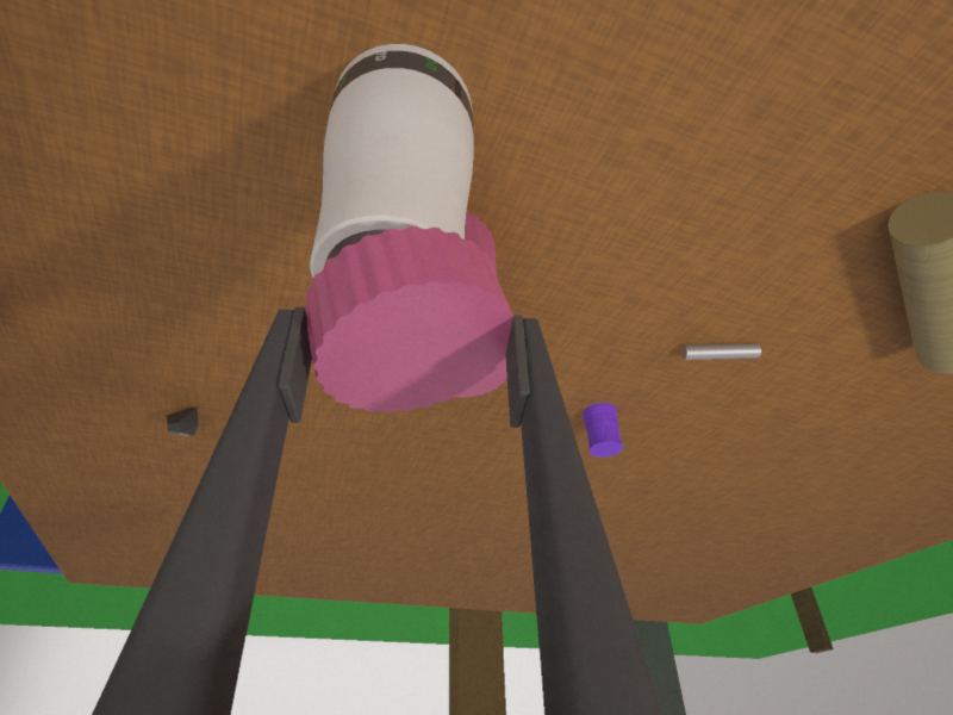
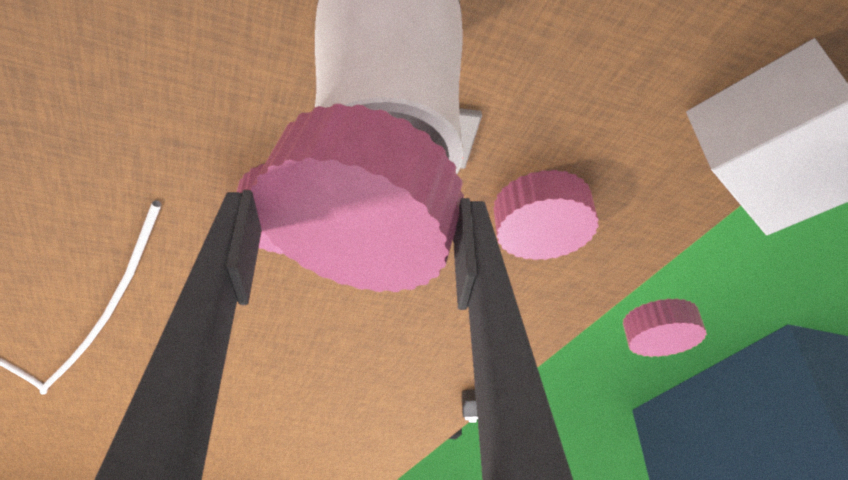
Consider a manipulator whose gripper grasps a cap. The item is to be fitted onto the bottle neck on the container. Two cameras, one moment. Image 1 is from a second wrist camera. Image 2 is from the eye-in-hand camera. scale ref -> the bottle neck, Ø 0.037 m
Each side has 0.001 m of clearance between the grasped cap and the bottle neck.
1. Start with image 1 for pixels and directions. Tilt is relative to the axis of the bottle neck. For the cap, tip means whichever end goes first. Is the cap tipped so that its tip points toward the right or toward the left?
Its tip points toward the left.
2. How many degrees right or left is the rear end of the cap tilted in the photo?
15.2° right.
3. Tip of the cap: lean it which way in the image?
Right
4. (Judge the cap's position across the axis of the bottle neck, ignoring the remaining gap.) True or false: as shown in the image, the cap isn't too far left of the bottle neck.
True
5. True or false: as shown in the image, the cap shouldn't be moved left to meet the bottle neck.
False
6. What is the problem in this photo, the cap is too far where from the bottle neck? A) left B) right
B
